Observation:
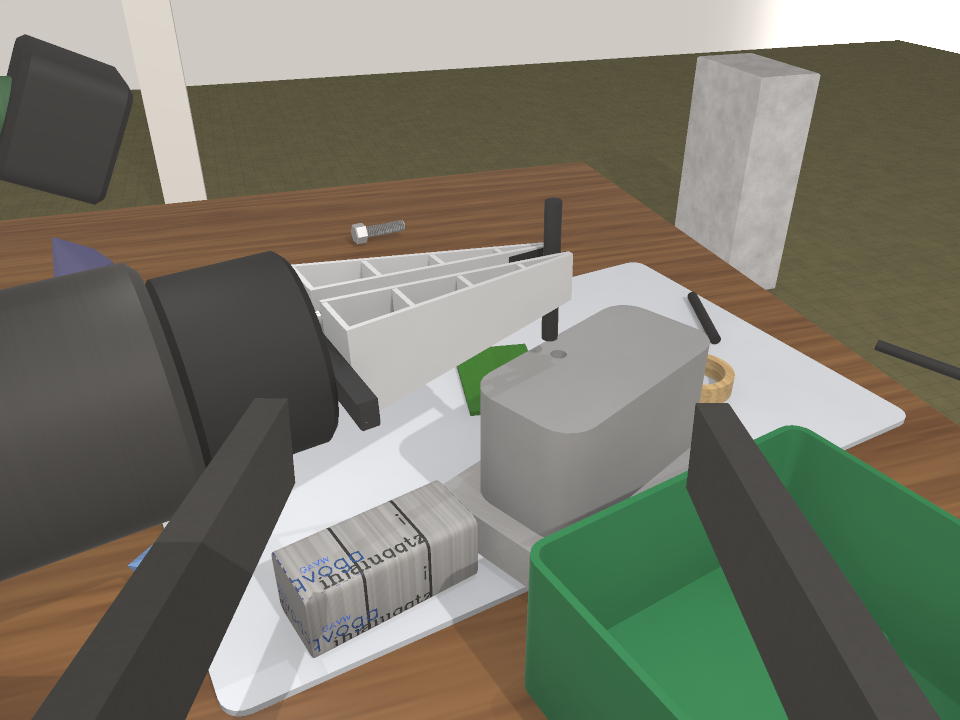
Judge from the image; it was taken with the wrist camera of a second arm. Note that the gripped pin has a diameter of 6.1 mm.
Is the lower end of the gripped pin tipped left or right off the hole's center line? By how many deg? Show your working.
Lower end at [549, 337]
50 mm back along its center line: [553, 212]
If it were straight, that would be at [556, 210]
The difference has a component of 2.8 px left
At about 2.94 px/mm, that's 2.8 / 2.94 = 1.0 mm
Its upper end leans asin(1.0 / 50) = 1° that way, so its lower end points right
=> 1° right

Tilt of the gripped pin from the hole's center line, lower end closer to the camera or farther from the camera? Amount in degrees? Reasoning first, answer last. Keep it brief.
If it were straight, the gripped pin would be seen about 61° from end-on
It's seen about 58° from end-on
Its upper end leans 61 - 58 = 3° closer to the camera, so its lower end points farther from the camera
=> 3° farther

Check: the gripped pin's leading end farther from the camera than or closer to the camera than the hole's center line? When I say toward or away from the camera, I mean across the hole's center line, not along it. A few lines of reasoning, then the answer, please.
Lower end at [549, 337], hole at [558, 354]
Gap along the axis ≈ 9.0 mm
Pushed straight in, it lands at [548, 357]
Its miss has a component of 4.1 px closer to the camera
Scale that way ≈ 1.34 px/mm
Offset = 4.1 / 1.34 = 3.1 mm
=> Closer

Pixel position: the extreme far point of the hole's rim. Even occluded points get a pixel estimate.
[558, 350]

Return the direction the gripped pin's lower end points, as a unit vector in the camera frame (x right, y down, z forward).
[0.02, 0.83, 0.56]
